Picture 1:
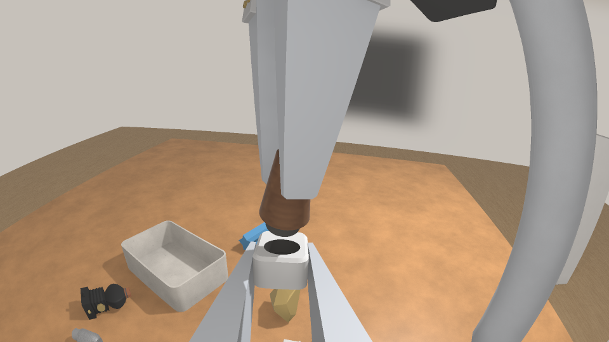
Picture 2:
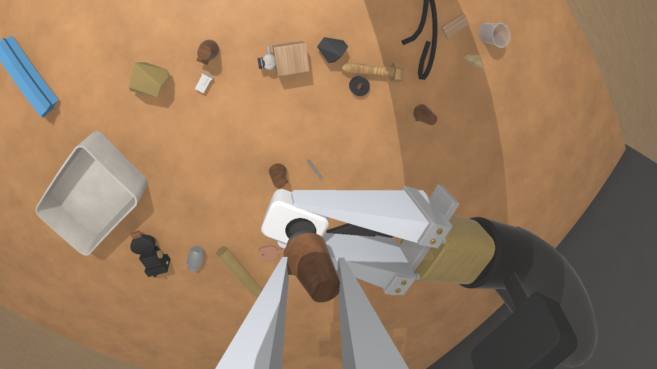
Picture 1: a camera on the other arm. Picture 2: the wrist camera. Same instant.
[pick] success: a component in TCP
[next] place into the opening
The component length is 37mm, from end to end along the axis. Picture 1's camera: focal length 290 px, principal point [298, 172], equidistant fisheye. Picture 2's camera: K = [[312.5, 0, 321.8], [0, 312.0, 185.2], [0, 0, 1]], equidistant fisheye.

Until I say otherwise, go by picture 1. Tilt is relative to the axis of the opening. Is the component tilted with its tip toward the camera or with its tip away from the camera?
It's tilted 19° with its tip away from the camera.

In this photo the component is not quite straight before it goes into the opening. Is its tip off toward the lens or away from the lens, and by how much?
Away from the lens, 19°

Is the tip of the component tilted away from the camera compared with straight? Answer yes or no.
yes

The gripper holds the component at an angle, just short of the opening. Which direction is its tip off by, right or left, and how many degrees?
Left, 6 degrees
